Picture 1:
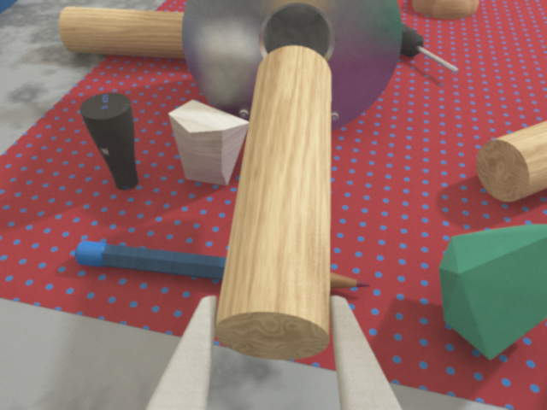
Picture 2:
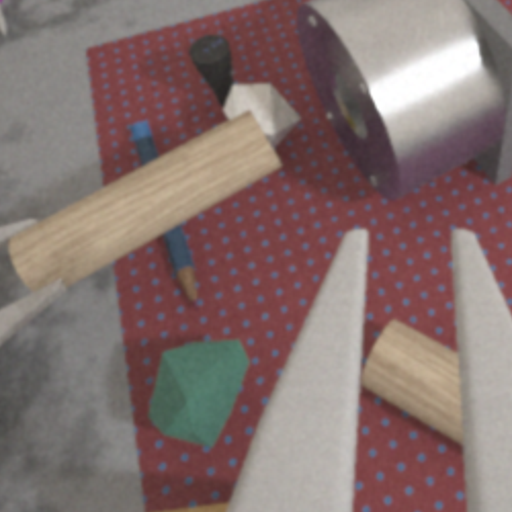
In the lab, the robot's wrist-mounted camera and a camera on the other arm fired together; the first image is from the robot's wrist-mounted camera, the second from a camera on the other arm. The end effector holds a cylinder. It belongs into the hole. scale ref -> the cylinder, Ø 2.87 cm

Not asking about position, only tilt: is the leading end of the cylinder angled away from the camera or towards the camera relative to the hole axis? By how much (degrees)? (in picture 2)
towards, 7°
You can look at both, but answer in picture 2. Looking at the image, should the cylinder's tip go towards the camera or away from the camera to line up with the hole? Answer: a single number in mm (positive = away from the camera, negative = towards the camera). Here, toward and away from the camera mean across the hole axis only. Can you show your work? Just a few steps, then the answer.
Picture 2: leading end at [266, 137], hole at [347, 104]
Picture 1: leading end at [294, 78], hole at [296, 41]
Let g be the gap along the axis, d the offset away from picture 2's camera, and s the offset downward in picture 2
s ≈ -2.1 mm
In picture 2 it looks 38.4 mm out along the axis: 0.97 g + 0.23 d = 38.4
In picture 1 it looks 13.7 mm out along the axis: 0.42 g + 0.74 d + 0.52 s = 13.7
Solving: g = 40.3 mm, d = -2.9 mm
=> +2.9
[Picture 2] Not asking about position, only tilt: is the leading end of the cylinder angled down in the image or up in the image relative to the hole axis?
up
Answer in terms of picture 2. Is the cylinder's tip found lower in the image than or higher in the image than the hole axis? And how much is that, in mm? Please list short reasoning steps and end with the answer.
Leading end at [266, 137], hole at [347, 104]
Gap along the axis ≈ 40.1 mm
Pushed straight in, it lands at [346, 99]
Its miss has a component of 4.5 px up in the image
Scale that way ≈ 2.18 px/mm
Offset = 4.5 / 2.18 = 2.1 mm
=> higher, 2.1 mm
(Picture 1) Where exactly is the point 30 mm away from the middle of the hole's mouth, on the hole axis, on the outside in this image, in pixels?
[294, 73]
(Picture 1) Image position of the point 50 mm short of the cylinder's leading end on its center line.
[285, 172]
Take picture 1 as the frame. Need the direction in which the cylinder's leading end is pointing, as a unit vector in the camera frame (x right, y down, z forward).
[0.08, -0.78, 0.63]
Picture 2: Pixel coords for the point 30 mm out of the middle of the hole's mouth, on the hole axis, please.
[288, 132]
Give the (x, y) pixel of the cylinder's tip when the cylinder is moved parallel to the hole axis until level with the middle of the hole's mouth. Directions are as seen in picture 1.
[296, 34]
